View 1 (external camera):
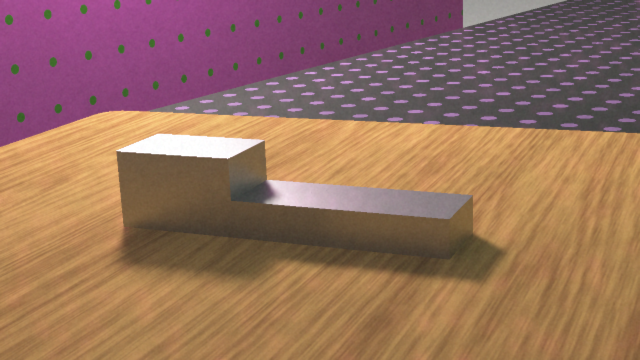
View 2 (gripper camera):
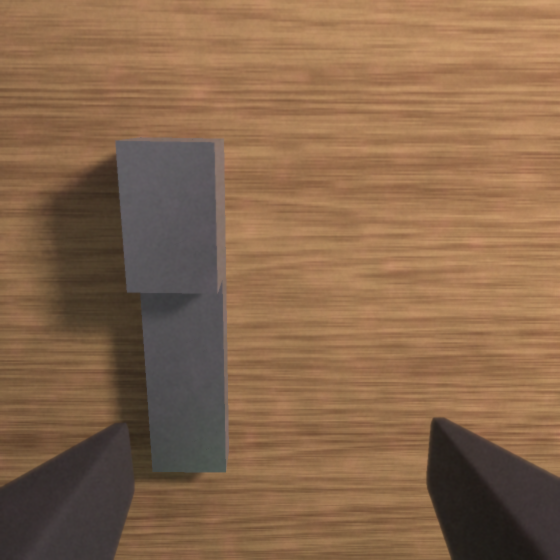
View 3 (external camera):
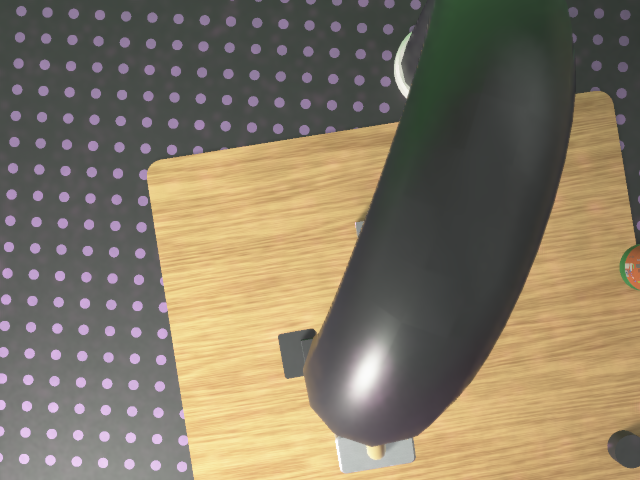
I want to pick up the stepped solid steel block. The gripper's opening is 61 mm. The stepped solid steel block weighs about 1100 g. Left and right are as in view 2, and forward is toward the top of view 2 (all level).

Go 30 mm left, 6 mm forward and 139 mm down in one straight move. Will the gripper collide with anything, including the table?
Yes
